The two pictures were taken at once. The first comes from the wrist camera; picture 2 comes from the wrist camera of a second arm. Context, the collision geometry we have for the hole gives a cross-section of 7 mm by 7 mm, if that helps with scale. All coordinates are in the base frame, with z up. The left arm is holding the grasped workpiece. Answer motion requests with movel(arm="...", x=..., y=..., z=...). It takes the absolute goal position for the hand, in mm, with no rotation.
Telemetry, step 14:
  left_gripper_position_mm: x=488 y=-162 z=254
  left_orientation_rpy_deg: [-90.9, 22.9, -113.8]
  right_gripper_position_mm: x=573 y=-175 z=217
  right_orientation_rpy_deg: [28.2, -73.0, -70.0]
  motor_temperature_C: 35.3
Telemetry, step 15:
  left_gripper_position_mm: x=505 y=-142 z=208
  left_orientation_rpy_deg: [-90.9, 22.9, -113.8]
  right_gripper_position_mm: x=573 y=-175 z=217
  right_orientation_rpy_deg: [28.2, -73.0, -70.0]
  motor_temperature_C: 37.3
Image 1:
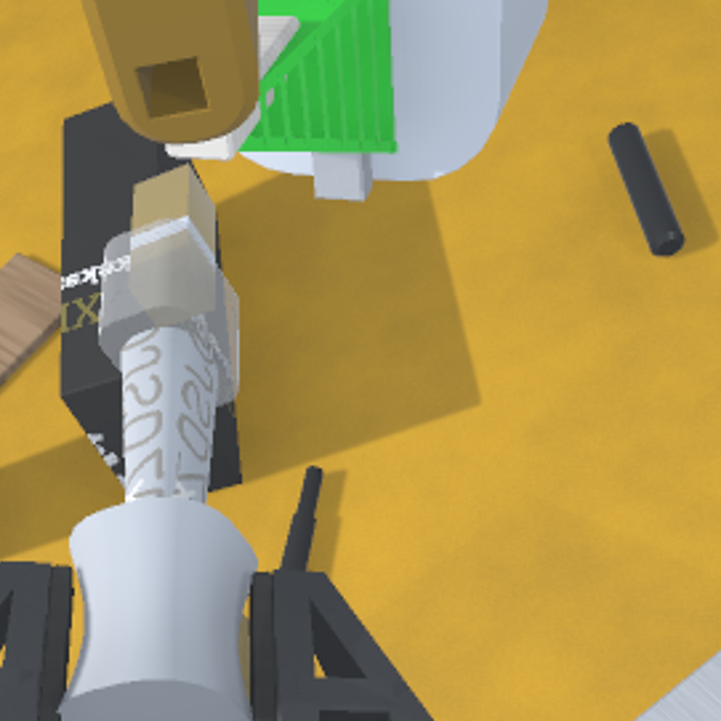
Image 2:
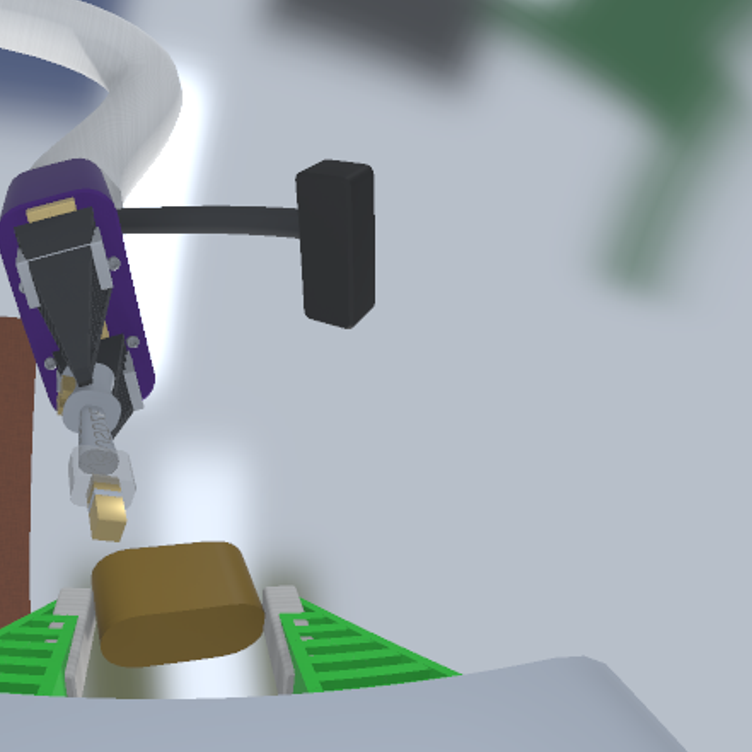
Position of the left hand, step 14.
x=488 y=-162 z=254
